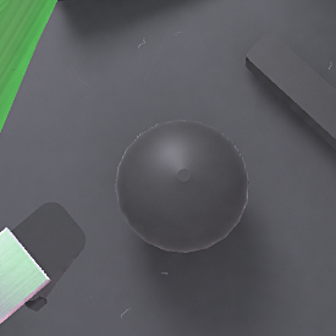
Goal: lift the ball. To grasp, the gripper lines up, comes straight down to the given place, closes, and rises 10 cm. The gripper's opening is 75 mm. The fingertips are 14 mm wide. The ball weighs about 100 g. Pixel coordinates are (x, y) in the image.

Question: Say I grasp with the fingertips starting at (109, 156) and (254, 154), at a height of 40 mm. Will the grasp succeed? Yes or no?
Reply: Yes
